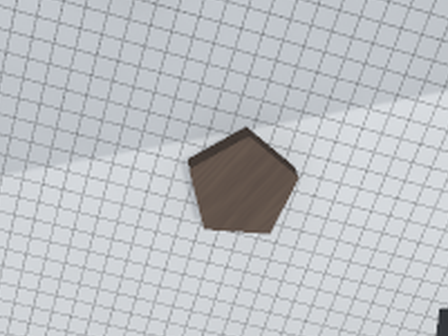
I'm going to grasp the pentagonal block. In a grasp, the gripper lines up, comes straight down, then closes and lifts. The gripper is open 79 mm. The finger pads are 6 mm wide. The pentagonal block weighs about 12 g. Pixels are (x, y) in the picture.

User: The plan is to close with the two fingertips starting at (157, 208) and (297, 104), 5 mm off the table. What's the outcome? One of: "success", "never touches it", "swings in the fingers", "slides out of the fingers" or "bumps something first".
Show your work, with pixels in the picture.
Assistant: Way in: clear.
The fingers overlap it by 8 mm from their tips.
Width at the pads: 35 mm
Once gripped, the pads press on it about 20° from head-on.
Weight: about 12 g
Center of mass: (241, 184), 14 mm horizontally from the middle of where it's gripped
The pads can hold that.
Answer: success
